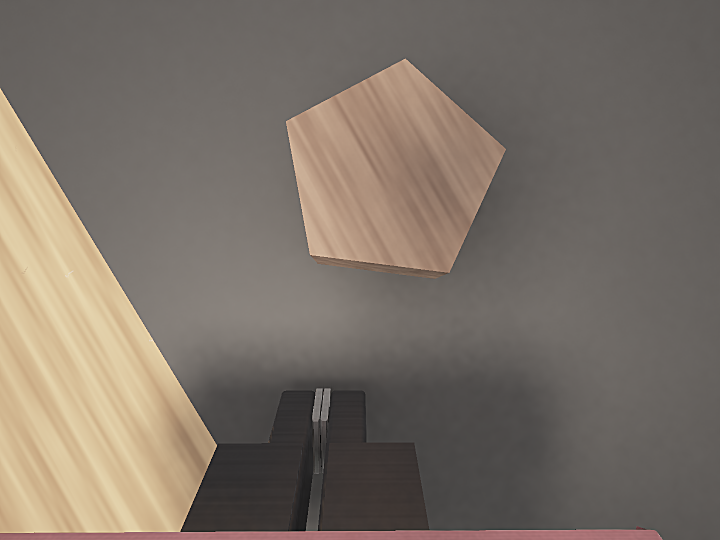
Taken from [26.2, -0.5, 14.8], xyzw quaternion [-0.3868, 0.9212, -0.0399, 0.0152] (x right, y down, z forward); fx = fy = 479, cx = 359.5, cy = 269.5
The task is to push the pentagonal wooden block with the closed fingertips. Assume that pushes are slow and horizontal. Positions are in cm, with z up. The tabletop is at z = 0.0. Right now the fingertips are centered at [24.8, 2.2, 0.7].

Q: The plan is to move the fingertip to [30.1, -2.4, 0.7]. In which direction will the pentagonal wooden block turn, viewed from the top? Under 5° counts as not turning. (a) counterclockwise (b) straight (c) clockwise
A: c
